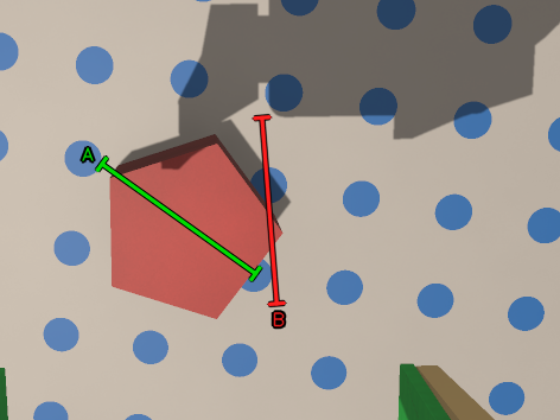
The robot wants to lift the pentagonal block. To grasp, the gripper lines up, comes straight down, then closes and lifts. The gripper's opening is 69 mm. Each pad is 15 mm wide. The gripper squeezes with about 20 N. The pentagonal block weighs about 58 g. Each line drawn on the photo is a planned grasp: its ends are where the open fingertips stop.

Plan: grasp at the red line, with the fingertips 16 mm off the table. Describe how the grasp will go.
A finger catches its edge, and pushes it aside.
